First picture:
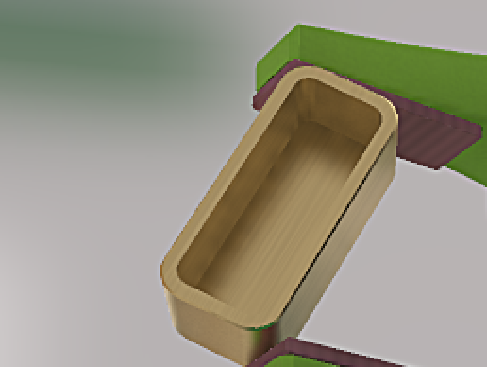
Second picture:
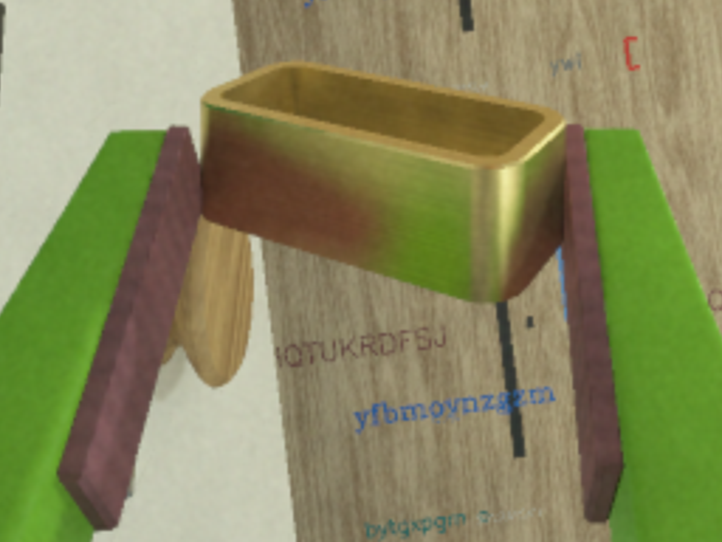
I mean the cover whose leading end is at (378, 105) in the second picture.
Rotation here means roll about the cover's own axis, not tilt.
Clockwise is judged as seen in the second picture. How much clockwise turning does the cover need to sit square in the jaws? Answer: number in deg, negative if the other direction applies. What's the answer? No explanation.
-28
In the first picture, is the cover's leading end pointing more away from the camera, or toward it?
toward
